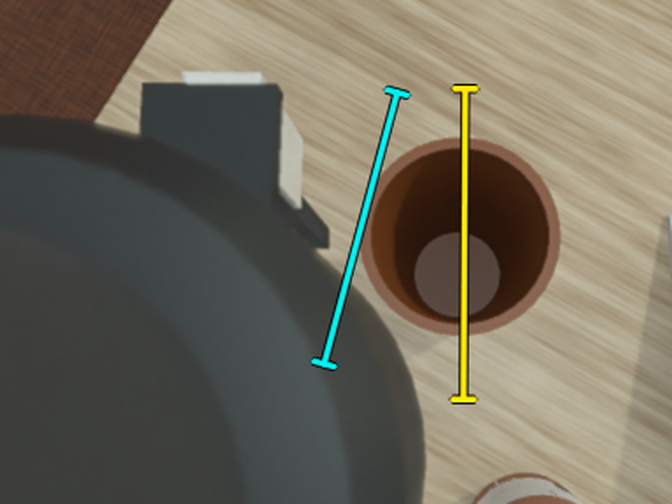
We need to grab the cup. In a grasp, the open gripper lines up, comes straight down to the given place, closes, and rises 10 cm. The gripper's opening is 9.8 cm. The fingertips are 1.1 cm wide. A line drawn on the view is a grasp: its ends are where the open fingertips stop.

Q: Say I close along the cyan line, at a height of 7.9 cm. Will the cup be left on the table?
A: Yes.
